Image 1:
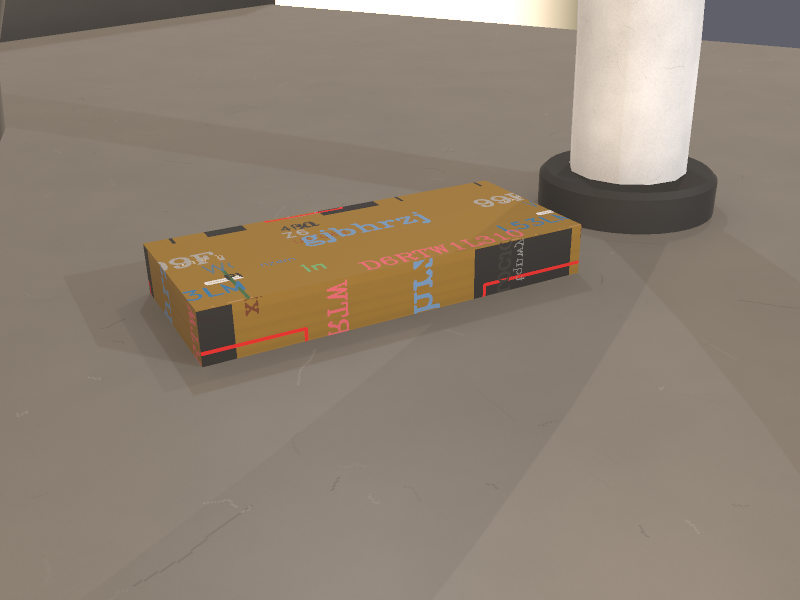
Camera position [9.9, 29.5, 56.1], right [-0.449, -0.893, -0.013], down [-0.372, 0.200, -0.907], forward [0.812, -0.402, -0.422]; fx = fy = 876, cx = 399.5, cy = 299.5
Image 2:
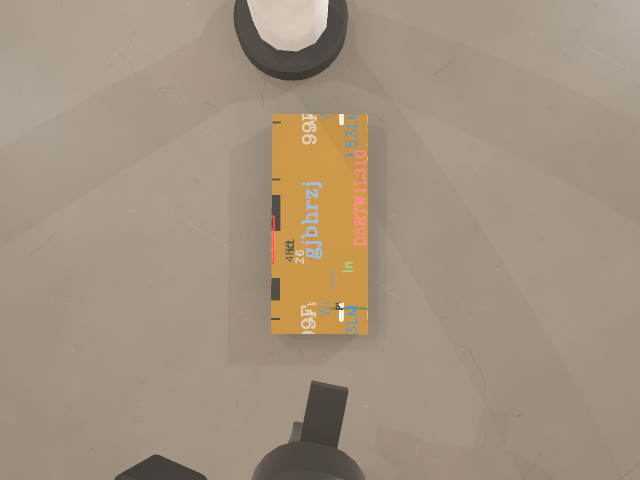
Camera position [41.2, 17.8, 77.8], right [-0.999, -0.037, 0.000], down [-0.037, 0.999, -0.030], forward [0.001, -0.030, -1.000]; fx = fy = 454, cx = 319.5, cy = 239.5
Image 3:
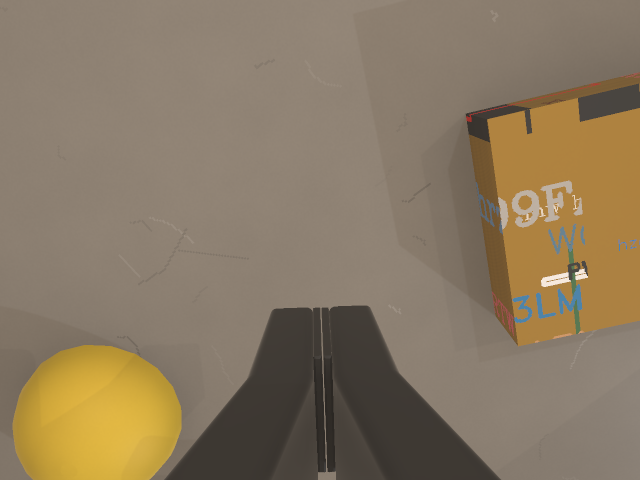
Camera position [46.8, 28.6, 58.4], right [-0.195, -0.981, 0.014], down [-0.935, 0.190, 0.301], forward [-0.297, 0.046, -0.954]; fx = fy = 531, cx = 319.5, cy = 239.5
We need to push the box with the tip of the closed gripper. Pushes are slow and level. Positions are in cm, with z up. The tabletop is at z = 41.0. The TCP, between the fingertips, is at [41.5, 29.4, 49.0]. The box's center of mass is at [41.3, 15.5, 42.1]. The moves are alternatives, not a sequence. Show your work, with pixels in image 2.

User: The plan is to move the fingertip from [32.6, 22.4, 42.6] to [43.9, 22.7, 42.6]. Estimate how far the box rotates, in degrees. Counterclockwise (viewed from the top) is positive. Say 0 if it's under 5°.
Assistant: Center of mass: [319, 224]
Path: [428, 317] to [282, 316]
Looking along the push, its line passes 7.2 cm left of the center of mass.
Pushing on the left turns it clockwise.
Answer: -38

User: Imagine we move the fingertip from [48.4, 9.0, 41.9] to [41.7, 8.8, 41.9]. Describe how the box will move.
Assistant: Center of mass: [319, 224]
Path: [232, 139] to [317, 139]
Looking along the push, its line passes 6.7 cm left of the center of mass.
Pushing on the left turns it clockwise.
Answer: It slides, and turns clockwise by about 25° (seen from above).

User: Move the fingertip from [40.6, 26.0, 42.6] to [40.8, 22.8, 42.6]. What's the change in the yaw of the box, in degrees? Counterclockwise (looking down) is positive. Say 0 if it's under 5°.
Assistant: Center of mass: [319, 224]
Path: [323, 361] to [322, 319]
The line of the push goes through the center of mass.
That leaves almost no lever to turn it.
Answer: 0

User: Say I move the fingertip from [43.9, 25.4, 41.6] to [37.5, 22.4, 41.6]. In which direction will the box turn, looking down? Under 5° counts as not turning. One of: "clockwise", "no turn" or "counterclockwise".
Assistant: Center of mass: [319, 224]
Path: [282, 349] to [364, 314]
Looking along the push, its line passes 7.9 cm right of the center of mass.
Pushing on the right turns it counterclockwise.
Answer: counterclockwise

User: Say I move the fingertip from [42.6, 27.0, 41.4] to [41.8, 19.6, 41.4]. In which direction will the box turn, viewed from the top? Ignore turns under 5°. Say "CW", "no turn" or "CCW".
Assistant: Center of mass: [319, 224]
Path: [298, 368] to [311, 276]
Looking along the push, its line passes 0.1 cm left of the center of mass.
That leaves almost no lever to turn it.
Answer: no turn

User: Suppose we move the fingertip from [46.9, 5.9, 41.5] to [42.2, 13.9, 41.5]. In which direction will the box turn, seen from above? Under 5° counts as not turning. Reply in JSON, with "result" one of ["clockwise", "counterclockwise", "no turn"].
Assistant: Center of mass: [319, 224]
Path: [253, 104] to [309, 205]
The line of the push goes through the center of mass.
The fingertip meets that side 61° from head-on, so it slides along it, and the force ends up left of the center of mass.
That turns it clockwise.
Answer: {"result": "clockwise"}

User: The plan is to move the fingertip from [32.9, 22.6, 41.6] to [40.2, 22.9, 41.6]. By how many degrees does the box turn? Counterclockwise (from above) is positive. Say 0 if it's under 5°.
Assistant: Center of mass: [319, 224]
Path: [422, 318] to [329, 318]
Looking along the push, its line passes 7.4 cm left of the center of mass.
Pushing on the left turns it clockwise.
Answer: -19
